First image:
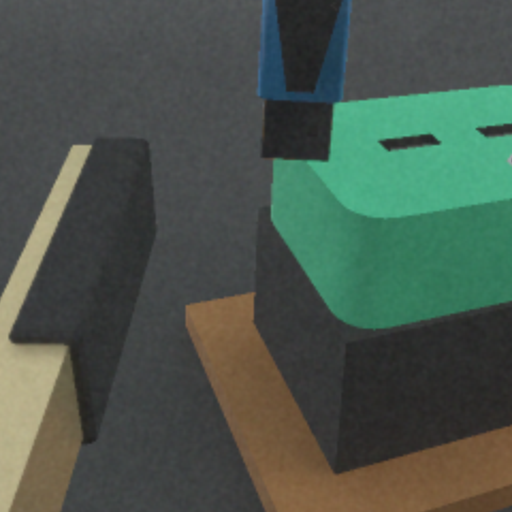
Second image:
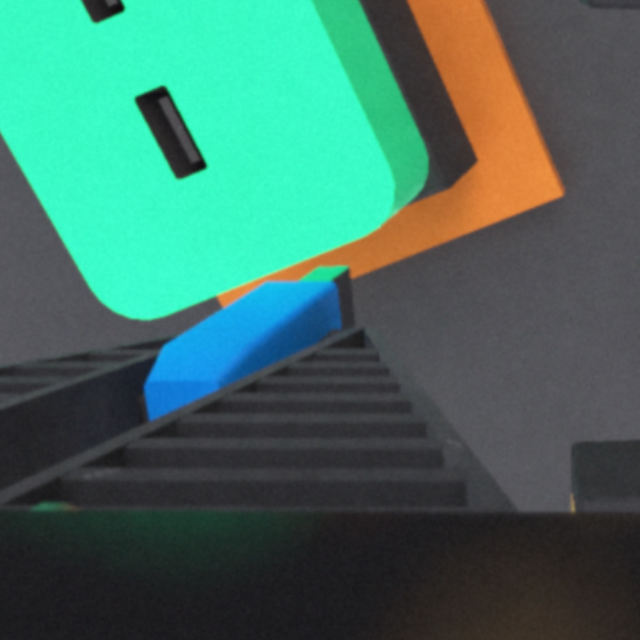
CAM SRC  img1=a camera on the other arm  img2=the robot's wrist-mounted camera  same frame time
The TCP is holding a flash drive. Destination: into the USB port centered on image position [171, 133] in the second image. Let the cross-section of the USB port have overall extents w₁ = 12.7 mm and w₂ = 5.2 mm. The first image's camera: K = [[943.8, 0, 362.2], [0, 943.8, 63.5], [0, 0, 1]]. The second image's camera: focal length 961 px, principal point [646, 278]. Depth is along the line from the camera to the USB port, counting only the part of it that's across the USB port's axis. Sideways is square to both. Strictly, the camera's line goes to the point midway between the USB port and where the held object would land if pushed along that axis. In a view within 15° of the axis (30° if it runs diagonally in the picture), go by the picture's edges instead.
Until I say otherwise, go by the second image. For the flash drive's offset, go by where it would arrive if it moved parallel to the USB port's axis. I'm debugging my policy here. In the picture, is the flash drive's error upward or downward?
Downward
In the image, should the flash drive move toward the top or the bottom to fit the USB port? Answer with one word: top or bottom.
top
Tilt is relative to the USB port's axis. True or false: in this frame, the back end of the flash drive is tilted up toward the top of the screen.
True
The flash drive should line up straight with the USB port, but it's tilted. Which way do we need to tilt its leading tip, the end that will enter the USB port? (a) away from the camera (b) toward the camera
a
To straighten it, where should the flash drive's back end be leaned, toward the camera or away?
It should be leaned toward the camera.
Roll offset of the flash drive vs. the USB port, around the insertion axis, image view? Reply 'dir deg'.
cw 21
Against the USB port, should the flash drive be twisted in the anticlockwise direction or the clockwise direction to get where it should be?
anticlockwise
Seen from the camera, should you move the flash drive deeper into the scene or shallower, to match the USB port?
Deeper
